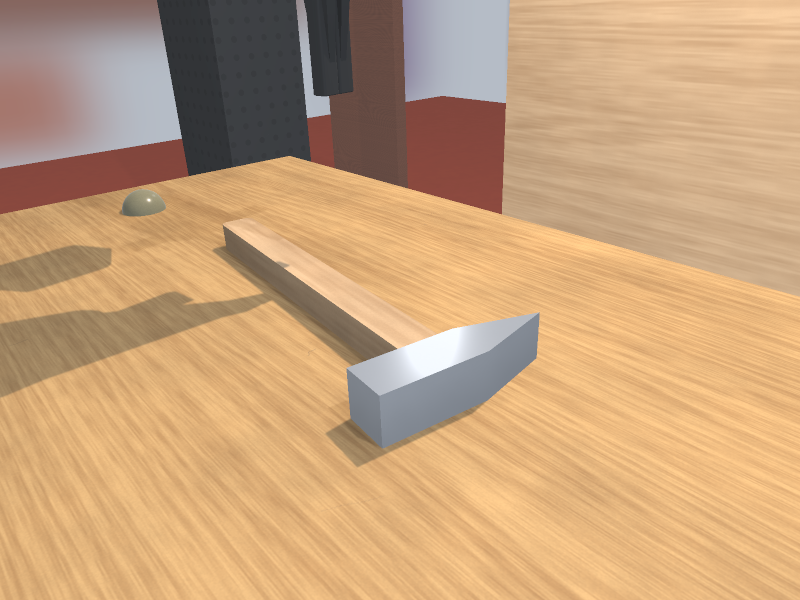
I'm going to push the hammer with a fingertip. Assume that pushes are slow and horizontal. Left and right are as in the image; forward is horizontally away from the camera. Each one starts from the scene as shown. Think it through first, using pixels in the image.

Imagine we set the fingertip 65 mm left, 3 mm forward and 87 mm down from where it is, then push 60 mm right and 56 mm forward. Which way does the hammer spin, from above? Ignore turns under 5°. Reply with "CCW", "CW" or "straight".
Center of mass: (417, 359)
Path: (228, 264) to (346, 227)
Looking along the push, its line passes 144 mm left of the center of mass.
Pushing on the left turns it clockwise.
Answer: CW

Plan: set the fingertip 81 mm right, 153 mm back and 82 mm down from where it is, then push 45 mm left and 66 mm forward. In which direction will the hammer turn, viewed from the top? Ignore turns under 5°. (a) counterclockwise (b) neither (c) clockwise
Center of mass: (417, 359)
Path: (568, 427) to (417, 330)
Looking along the push, its line passes 8 mm right of the center of mass.
Pushing on the right turns it counterclockwise.
Answer: a

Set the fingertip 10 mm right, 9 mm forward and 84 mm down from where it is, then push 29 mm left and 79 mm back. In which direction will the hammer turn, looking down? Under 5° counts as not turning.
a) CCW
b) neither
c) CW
Center of mass: (417, 359)
Path: (366, 250) to (292, 318)
Looking along the push, its line passes 61 mm right of the center of mass.
Pushing on the right turns it counterclockwise.
Answer: a

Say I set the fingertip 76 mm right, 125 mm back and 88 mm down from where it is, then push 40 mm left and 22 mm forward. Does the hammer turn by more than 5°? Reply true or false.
Center of mass: (417, 359)
Path: (535, 390) to (419, 361)
Looking along the push, its line passes 1 mm left of the center of mass.
That leaves almost no lever to turn it.
Answer: false
